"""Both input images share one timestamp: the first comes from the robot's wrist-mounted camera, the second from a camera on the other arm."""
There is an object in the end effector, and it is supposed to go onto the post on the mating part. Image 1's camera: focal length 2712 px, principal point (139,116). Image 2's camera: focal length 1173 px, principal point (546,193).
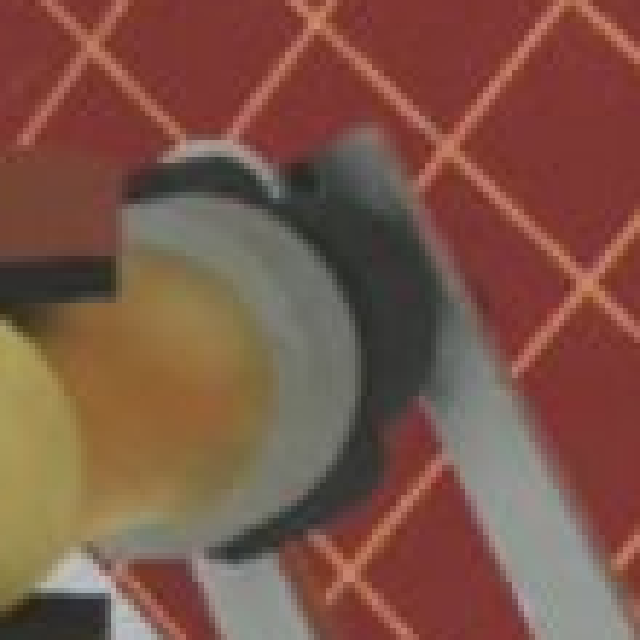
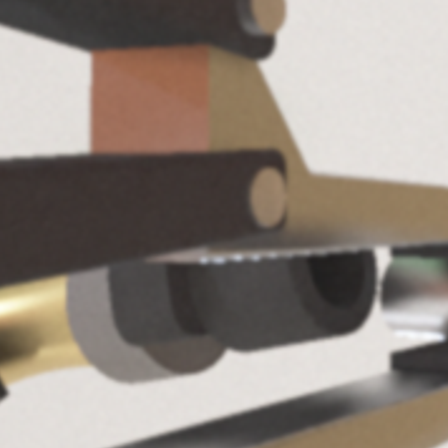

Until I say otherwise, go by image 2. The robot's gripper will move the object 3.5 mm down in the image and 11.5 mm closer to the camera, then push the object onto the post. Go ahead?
Not yet. That move goes the wrong way. Swing the object's back end 12 degrees up in the image and 5 degrees farther from the camera, pivoting on its leading end. Shift the object 3.5 mm down in the image and 11.5 mm farther from the camera. Then push it straight on.
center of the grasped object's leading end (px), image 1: (316,319)
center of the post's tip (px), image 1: (208,212)
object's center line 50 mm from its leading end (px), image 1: (45,418)
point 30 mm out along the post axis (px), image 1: (106,162)
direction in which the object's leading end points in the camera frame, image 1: [0.37, -0.04, 0.93]
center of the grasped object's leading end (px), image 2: (336,261)
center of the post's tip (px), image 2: (406,292)
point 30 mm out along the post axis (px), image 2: (243,283)
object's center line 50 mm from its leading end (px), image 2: (52,320)
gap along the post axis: 2.1 mm
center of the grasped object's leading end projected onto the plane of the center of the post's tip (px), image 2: (349,262)
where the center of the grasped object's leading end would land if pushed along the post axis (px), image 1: (322,321)
